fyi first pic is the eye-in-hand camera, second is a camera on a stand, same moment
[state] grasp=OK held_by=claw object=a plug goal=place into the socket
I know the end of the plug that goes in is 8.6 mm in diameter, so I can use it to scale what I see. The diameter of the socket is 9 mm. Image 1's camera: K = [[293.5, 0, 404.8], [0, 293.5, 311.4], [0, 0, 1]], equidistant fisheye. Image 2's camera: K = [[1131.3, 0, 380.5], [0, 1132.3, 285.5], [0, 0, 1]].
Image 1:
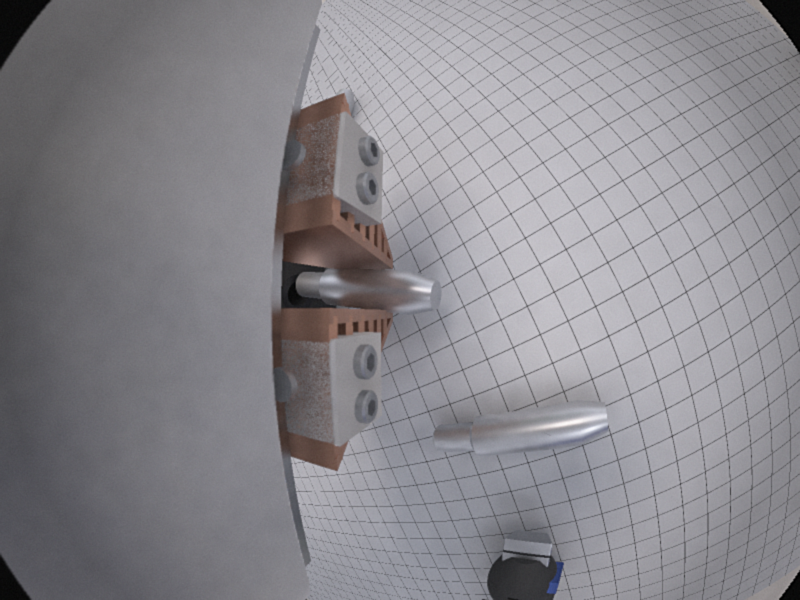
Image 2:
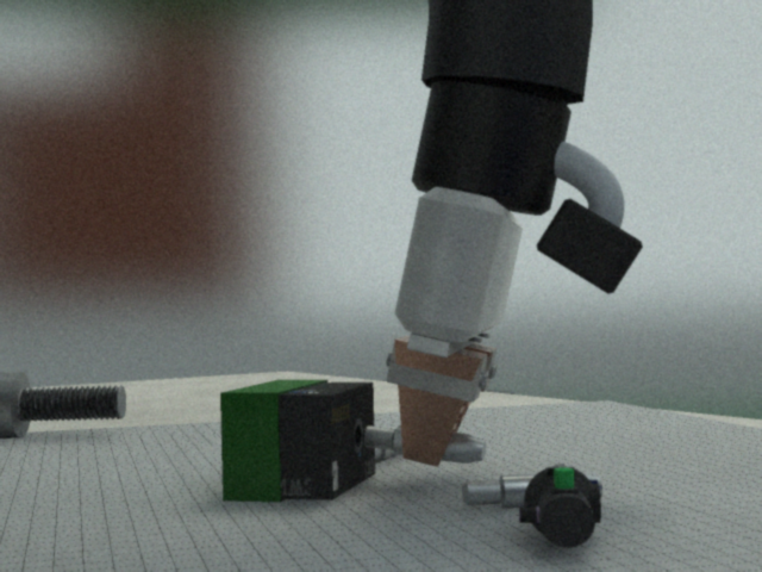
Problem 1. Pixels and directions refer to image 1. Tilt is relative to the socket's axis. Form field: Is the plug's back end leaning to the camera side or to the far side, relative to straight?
The back end leans 6° to the far side.
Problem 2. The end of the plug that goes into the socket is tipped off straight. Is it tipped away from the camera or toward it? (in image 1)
toward
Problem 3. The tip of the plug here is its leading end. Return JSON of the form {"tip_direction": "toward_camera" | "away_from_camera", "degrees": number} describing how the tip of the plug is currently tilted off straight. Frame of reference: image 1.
{"tip_direction": "toward_camera", "degrees": 6}
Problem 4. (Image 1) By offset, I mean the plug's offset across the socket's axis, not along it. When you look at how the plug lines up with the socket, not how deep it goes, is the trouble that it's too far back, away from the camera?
Yes
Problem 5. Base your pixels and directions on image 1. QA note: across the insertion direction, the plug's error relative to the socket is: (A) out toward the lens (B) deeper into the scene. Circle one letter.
B
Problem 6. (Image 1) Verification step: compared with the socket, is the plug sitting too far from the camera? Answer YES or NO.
YES
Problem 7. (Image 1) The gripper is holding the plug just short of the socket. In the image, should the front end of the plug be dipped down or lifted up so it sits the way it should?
down
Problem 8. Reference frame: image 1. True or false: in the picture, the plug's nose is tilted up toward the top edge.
True
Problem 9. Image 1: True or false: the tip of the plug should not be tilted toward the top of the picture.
True
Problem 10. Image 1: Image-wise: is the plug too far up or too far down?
Too far up
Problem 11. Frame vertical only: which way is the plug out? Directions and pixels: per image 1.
Toward the top
